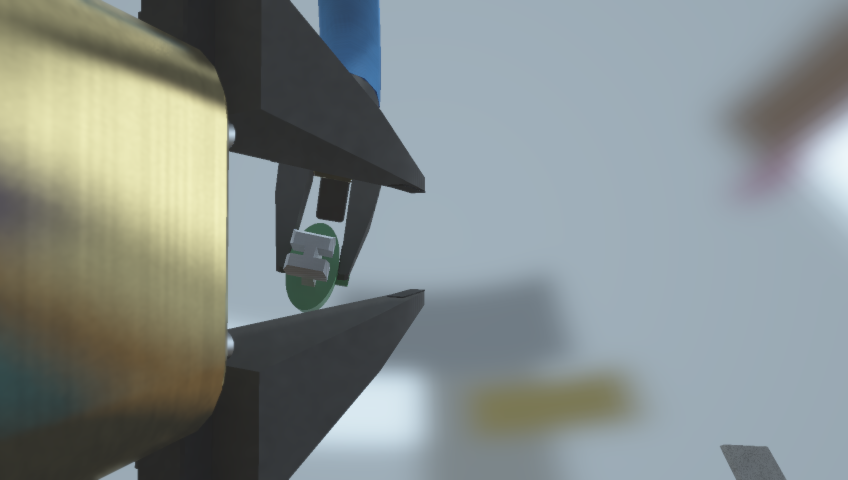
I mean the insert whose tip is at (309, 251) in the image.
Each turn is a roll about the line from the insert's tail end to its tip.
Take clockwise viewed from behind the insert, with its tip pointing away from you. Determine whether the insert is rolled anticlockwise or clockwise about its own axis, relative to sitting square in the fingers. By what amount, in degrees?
4° anticlockwise

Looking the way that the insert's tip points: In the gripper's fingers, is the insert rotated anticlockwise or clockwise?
Anticlockwise
